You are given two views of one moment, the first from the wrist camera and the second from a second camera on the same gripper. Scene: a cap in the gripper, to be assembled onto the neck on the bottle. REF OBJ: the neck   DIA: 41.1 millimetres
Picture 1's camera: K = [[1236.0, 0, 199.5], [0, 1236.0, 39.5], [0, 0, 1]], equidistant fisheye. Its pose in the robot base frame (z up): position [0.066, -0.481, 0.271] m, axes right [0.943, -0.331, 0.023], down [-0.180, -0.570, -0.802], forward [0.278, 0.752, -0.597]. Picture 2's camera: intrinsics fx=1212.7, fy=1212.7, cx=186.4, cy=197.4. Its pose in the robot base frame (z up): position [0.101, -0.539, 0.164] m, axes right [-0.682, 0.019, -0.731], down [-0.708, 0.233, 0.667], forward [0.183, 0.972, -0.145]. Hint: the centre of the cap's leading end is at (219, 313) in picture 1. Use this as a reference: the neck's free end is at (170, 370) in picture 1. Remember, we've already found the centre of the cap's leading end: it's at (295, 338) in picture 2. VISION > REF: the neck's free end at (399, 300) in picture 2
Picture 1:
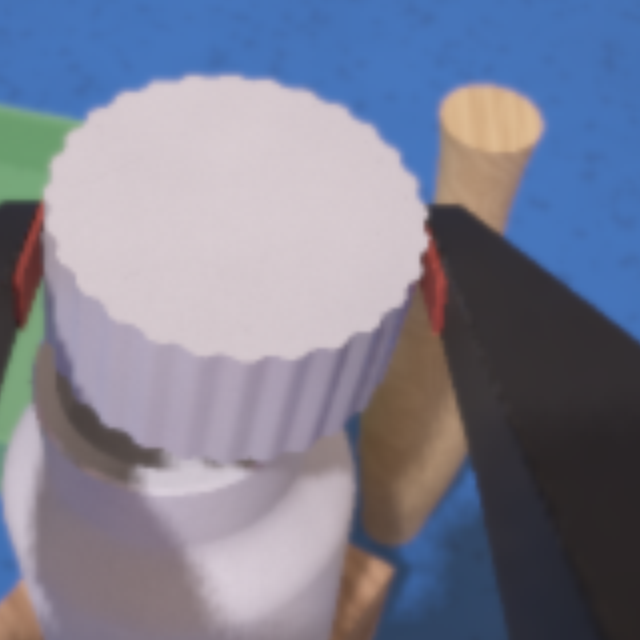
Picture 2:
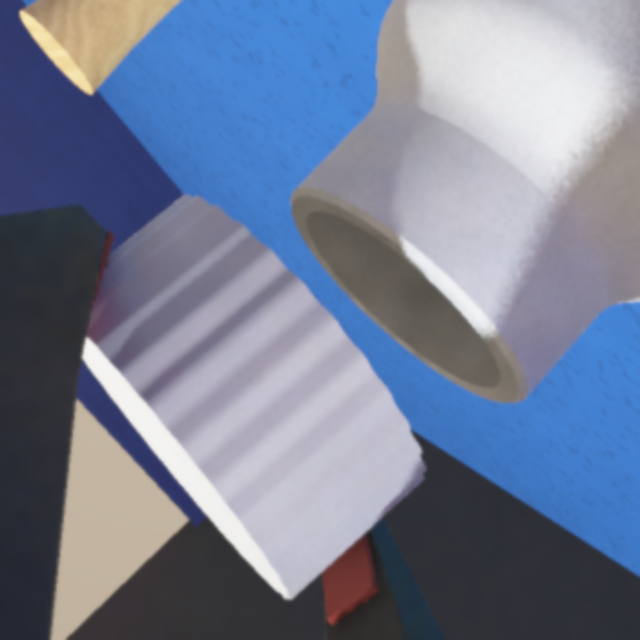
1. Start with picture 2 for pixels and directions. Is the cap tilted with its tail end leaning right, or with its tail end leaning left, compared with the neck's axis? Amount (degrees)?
left, 6°
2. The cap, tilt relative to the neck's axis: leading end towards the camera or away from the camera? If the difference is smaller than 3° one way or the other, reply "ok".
ok
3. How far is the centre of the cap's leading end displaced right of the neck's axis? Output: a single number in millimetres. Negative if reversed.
-6.6
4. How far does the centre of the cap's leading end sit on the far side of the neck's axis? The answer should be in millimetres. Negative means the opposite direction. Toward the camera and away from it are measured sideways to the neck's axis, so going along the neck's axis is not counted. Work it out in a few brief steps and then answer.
Picture 2: leading end at (295, 338), neck at (399, 300)
Picture 1: leading end at (219, 313), neck at (170, 370)
Let g be the gap along the axis, d the offset away from picture 2's camera, and s the offset to the right in picture 2
s ≈ -6.6 mm
In picture 2 it looks 12.9 mm out along the axis: 0.97 g + 0.25 d + 0.01 s = 12.9
In picture 1 it looks 7.3 mm out along the axis: 0.57 g + 0.79 d - 0.21 s = 7.3
Solving: g = 14.1 mm, d = -2.7 mm
So: -2.7
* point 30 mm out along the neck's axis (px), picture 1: (162, 236)
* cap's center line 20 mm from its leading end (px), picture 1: (236, 216)
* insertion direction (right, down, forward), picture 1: [0.02, 0.77, 0.64]
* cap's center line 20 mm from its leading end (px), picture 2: (179, 437)
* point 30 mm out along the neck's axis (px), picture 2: (248, 464)
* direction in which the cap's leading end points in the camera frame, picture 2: [0.77, -0.61, 0.20]
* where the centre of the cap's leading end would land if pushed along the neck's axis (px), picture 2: (366, 263)
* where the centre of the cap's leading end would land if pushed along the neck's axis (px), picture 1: (219, 371)
